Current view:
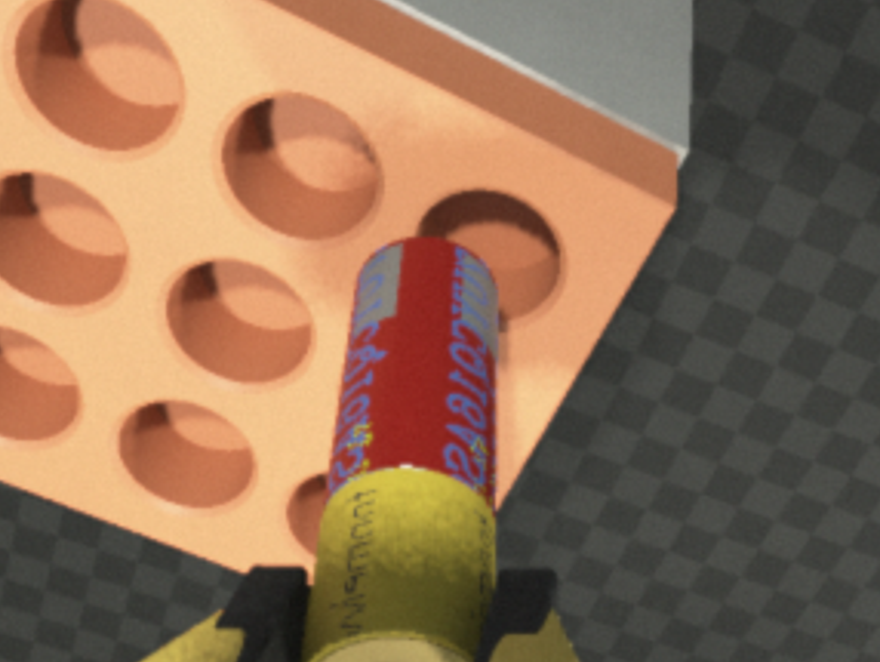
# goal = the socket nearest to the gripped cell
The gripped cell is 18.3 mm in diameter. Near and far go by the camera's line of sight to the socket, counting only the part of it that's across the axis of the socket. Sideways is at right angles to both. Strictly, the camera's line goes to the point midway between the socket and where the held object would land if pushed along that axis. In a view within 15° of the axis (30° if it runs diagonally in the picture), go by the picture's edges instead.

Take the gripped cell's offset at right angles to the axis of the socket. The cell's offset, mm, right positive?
-6 mm
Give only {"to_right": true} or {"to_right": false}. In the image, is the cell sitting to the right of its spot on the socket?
{"to_right": false}
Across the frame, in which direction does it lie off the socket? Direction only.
left
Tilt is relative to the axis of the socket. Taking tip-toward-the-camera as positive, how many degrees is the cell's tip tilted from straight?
3 degrees
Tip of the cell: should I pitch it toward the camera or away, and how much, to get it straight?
Away, 3°
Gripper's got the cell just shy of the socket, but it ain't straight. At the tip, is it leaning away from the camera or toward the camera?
Toward
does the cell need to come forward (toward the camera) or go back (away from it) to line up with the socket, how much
back, 2 mm
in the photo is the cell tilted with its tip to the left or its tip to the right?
left
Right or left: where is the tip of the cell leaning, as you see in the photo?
left
